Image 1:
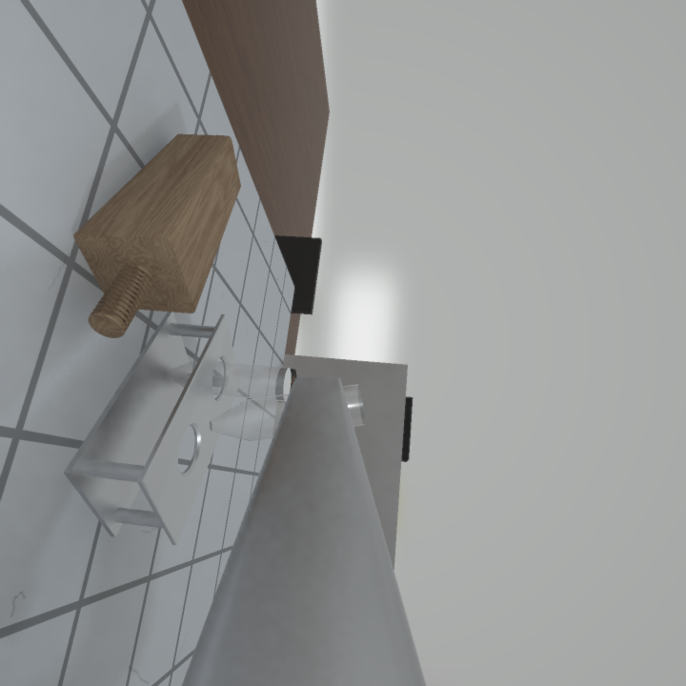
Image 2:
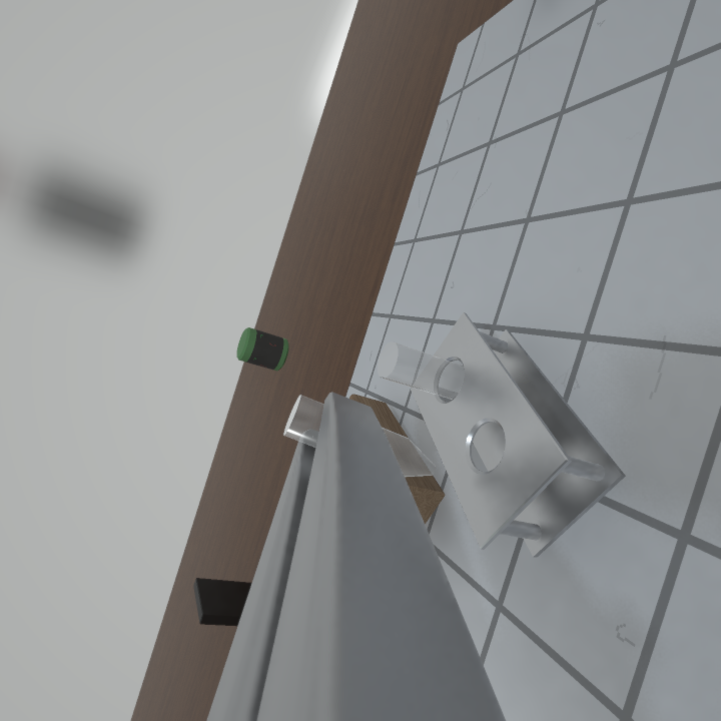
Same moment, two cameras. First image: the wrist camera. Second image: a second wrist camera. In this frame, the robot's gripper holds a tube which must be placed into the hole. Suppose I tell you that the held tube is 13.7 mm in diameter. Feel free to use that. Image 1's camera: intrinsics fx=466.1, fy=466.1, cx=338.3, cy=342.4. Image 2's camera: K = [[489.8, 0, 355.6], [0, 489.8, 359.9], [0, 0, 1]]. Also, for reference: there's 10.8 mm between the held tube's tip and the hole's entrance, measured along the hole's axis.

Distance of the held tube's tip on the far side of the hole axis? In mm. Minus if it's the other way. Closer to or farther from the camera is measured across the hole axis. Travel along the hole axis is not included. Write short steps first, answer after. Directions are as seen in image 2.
Image 2: tip at (433, 470), hole at (484, 445)
Image 1: tip at (210, 425), hole at (189, 449)
Let g be the gap along the axis, d the offset away from image 2's camera, and s the offset downward in image 2
s ≈ 11.7 mm
In image 2 it looks 14.1 mm out along the axis: 0.75 g + 0.66 d - 0.03 s = 14.1
In image 1 it looks -8.2 mm across the axis (down is positive): -0.99 d + 0.12 s = -8.2
Solving: g = 10.7 mm, d = 9.7 mm
Answer: 9.7
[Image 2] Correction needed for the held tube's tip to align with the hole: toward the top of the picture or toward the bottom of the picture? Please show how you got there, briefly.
Tip at (433, 470), hole at (484, 445)
Gap along the axis ≈ 10.8 mm
Pushed straight in, it lands at (458, 476)
Its miss has a component of 35.5 px toward the bottom of the picture
Scale that way ≈ 3.04 px/mm
Offset = 35.5 / 3.04 = 11.7 mm
Answer: up
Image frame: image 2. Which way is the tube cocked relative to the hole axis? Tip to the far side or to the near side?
near side
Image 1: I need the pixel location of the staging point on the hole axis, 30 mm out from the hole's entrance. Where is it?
(272, 458)
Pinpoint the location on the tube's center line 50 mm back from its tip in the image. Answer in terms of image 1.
(360, 404)
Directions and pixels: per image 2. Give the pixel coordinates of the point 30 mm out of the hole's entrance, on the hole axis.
(408, 425)
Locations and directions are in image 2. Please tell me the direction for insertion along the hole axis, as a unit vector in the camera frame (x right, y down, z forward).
[0.87, 0.27, 0.42]
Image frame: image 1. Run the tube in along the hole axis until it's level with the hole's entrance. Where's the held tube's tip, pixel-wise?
(179, 422)
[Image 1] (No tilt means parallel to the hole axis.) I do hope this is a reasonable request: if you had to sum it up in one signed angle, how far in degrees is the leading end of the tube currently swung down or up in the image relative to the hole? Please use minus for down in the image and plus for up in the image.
-14°
